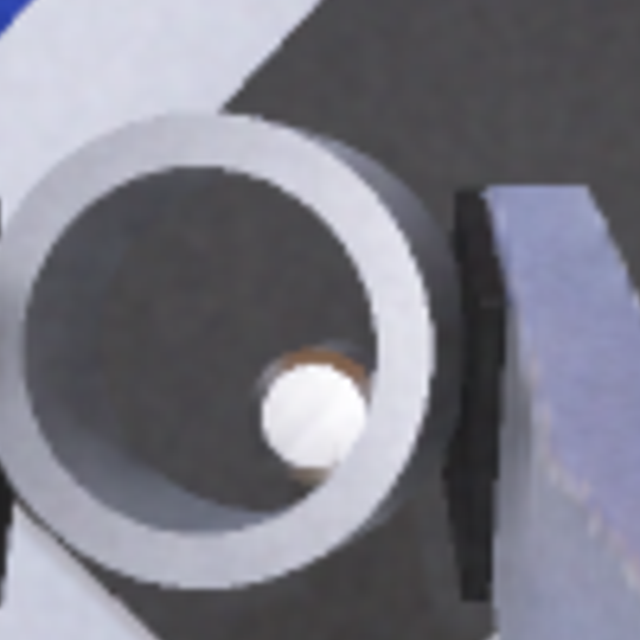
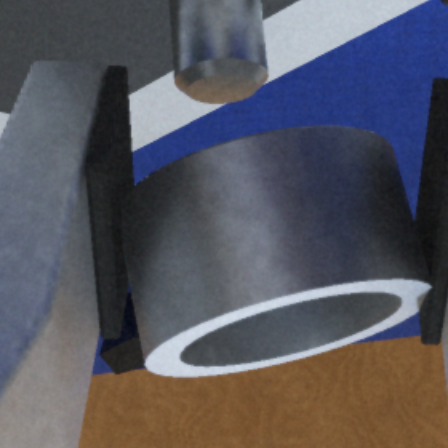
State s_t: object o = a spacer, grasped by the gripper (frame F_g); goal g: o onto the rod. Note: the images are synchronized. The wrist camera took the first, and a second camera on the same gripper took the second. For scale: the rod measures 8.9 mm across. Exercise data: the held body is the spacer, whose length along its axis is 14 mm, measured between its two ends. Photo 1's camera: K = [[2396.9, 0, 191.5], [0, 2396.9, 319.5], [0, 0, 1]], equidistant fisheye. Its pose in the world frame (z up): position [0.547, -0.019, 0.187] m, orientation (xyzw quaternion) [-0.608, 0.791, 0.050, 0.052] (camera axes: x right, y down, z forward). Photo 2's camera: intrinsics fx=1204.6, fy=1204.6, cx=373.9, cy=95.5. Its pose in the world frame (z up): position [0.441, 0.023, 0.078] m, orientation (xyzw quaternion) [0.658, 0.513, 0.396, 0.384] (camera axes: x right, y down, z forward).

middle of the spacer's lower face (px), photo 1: x=258, y=344
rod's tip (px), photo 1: x=313, y=417
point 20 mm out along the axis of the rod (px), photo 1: x=280, y=436
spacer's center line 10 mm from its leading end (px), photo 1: x=216, y=348
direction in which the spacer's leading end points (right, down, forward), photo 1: [0.27, -0.02, 0.96]
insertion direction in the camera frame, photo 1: [0.14, -0.02, 0.99]
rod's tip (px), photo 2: x=222, y=89
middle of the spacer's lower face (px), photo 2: x=257, y=185
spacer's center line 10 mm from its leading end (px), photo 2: x=281, y=284
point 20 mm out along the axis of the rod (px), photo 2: x=240, y=297
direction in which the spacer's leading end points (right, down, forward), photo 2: [-0.26, -0.89, 0.37]
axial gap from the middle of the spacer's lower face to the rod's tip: 8.0 mm
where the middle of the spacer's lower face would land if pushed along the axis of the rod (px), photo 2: x=250, y=108
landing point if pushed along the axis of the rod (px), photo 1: x=273, y=340
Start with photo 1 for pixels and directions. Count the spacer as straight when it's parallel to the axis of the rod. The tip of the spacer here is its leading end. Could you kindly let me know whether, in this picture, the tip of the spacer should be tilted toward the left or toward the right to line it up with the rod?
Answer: The tip should be tilted toward the left.
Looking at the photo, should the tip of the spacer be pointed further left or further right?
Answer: It should be pointed further left.
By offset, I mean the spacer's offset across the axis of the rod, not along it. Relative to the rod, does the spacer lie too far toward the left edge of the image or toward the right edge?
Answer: It lies too far toward the left edge.
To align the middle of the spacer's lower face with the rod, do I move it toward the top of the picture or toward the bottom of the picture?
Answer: down
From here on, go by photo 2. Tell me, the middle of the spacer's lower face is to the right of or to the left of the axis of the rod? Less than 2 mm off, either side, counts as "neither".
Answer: right
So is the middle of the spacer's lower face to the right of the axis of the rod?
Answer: yes
